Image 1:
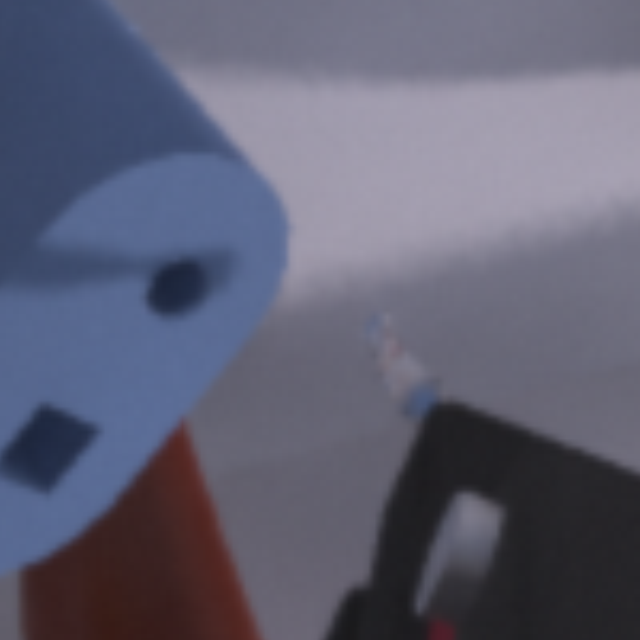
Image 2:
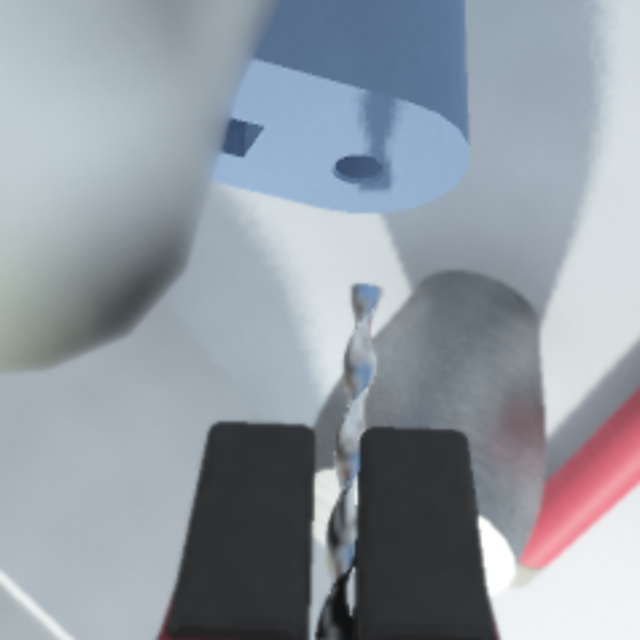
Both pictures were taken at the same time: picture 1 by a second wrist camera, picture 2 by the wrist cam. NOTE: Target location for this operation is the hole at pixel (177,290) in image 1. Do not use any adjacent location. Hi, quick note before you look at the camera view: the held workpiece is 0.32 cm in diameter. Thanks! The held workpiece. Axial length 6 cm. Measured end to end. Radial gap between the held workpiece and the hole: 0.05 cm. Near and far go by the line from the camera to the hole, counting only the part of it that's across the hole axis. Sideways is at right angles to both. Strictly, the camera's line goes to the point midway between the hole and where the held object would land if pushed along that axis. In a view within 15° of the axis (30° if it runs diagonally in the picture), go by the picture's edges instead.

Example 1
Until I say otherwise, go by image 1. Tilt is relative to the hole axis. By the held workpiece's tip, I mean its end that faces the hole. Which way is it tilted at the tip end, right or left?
right
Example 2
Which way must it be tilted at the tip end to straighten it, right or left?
left
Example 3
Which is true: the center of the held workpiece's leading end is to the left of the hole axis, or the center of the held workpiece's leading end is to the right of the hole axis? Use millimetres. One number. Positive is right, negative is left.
+8.1
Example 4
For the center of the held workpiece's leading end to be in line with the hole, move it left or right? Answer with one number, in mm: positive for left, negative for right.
+8.1
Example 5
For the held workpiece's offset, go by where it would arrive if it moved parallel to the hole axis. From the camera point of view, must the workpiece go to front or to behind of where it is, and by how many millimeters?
To front, 8.4 mm
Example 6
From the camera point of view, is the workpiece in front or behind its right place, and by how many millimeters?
Behind, 8.4 mm
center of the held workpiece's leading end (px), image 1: [374, 327]
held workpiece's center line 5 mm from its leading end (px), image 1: [408, 377]
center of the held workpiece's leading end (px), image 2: [367, 288]
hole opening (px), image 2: [358, 169]
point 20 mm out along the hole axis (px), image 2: [354, 375]
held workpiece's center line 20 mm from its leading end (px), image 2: [348, 490]
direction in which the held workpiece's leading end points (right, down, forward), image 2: [0.09, -0.76, 0.64]
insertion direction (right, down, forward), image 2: [0.03, -0.80, 0.61]
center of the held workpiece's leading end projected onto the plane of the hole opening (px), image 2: [368, 234]
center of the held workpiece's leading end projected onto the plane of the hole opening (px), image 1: [331, 278]
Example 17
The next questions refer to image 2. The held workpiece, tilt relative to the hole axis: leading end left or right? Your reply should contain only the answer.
right
